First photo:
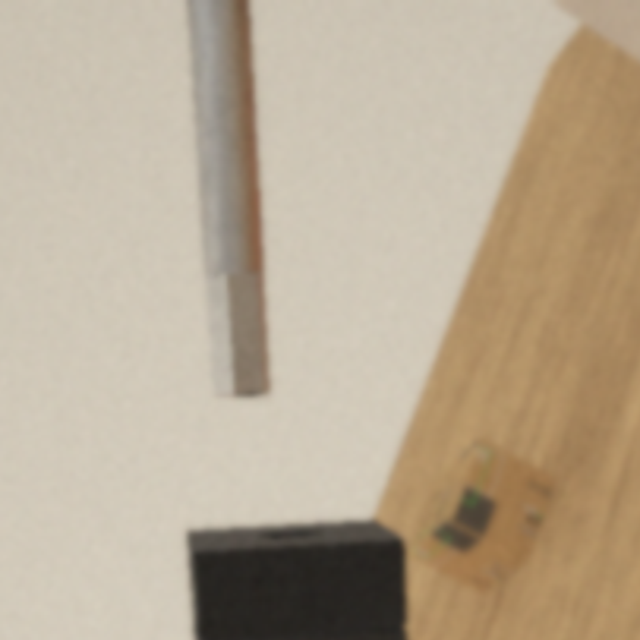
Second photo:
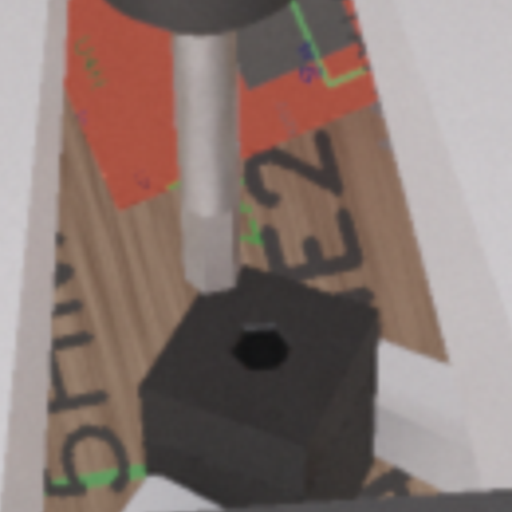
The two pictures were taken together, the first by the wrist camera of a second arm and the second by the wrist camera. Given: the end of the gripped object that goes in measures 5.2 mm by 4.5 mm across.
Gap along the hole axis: 1.17 cm
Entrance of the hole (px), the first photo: (290, 534)
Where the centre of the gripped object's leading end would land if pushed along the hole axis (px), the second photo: (216, 361)
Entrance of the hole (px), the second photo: (261, 347)
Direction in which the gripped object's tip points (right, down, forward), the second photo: [0.00, 0.78, 0.62]
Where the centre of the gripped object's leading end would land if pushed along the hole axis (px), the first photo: (250, 532)
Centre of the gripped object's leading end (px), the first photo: (242, 396)

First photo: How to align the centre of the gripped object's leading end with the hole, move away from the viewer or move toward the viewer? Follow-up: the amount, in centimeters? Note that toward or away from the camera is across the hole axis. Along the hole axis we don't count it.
0.28 cm toward

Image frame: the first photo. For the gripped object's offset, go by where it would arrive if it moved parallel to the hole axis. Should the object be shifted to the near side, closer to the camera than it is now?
Yes
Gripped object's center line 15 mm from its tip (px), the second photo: (208, 152)
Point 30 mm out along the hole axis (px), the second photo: (257, 109)
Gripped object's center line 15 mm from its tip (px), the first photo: (231, 212)

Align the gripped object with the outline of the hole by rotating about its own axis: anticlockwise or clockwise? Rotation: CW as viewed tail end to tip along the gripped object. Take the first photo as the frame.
Clockwise

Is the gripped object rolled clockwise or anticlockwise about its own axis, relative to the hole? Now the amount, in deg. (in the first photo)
11° anticlockwise
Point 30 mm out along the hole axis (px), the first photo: (270, 165)
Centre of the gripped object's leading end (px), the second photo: (213, 274)

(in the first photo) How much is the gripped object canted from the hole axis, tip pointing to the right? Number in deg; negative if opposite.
0

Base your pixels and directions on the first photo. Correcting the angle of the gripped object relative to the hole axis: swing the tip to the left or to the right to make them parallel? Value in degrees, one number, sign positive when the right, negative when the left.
0

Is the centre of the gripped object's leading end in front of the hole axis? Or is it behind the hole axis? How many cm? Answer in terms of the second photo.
0.15 cm in front

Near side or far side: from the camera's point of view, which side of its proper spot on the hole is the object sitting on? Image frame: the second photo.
Near side
